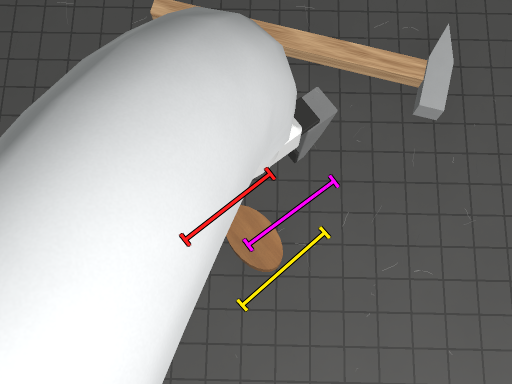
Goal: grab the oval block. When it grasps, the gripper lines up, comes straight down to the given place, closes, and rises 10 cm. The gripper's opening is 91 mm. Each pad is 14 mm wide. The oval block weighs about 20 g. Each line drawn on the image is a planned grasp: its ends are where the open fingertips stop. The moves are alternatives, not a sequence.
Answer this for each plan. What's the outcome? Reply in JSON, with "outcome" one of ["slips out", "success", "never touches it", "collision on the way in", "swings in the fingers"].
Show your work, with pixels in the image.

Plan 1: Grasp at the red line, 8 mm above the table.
Open fingertips: [185, 239] and [270, 173]
Way in: clear.
The fingers overlap it by 11 mm from their tips.
They meet a corner or a slope.
That's too steep for friction to hold.
Answer: {"outcome": "slips out"}

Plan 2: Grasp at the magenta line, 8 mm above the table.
Open fingertips: [248, 244] and [333, 181]
Way in: a finger hits the oval block at [242, 236].
Answer: {"outcome": "collision on the way in"}
